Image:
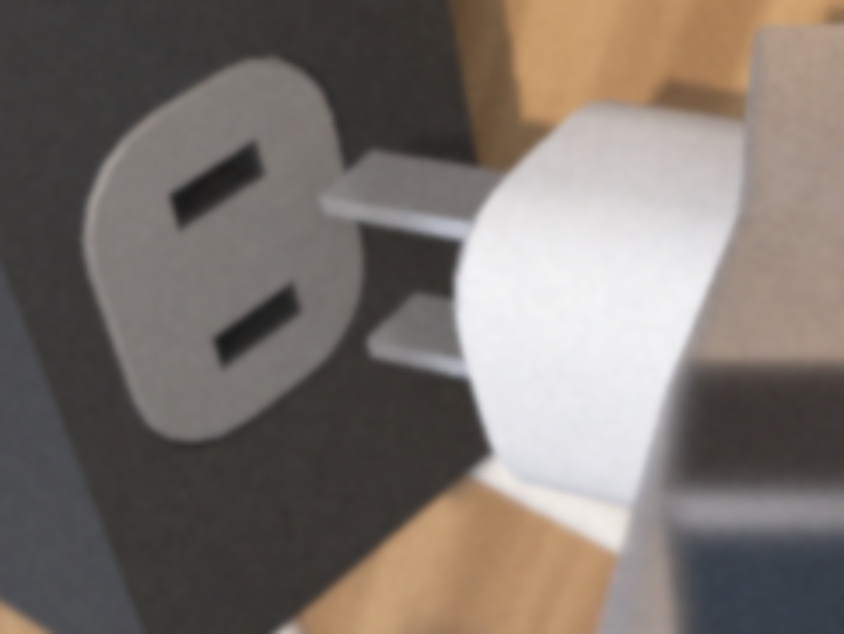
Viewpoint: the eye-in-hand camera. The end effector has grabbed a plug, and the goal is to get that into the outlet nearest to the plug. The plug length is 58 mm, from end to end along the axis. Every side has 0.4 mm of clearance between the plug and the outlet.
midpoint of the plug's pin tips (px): (367, 254)
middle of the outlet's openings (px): (238, 257)
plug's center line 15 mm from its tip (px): (537, 286)
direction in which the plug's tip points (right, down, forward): [-0.90, -0.18, 0.40]
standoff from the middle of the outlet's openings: 4.3 mm
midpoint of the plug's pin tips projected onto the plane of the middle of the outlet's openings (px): (327, 234)
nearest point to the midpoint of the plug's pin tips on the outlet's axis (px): (279, 277)
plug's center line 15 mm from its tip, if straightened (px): (519, 326)
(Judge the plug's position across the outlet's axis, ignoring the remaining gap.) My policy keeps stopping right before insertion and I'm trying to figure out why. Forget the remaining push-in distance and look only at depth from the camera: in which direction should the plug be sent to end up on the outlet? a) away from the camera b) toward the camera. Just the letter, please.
b
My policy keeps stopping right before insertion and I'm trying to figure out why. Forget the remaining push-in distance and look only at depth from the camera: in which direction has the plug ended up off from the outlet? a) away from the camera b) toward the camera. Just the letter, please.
a
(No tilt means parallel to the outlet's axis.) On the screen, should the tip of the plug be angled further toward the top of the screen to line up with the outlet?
Yes
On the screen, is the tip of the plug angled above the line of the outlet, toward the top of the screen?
No
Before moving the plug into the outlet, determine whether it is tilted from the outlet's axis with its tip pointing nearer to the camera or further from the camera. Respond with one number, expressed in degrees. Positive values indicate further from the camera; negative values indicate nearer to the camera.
-1
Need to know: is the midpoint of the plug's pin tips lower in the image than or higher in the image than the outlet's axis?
higher
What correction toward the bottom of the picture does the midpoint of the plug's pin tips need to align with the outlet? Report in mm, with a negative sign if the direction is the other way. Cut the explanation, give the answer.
4.3
